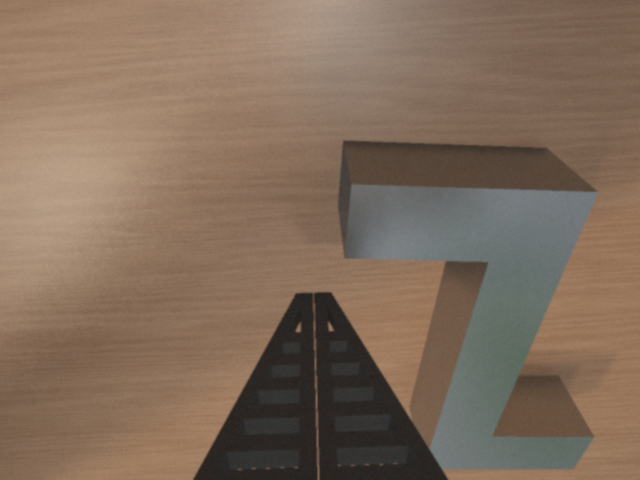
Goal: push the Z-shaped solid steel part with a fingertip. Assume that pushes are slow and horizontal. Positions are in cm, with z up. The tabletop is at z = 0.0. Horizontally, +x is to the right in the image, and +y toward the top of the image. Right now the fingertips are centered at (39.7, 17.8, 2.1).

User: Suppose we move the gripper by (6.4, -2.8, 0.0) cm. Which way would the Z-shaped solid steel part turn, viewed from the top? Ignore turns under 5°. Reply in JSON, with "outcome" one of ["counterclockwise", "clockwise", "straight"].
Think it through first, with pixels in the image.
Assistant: The push goes from (313, 297) to (518, 361).
In the image, it goes mostly right.
The center of mass is at (476, 330). Projected to the push's height, it's at (484, 348).
The push's line passes through the center of mass.
Pushing right, through the center of mass, slides it with almost no turn.
Answer: {"outcome": "straight"}

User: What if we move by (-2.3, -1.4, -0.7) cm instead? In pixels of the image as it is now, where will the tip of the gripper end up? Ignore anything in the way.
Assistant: (237, 319)
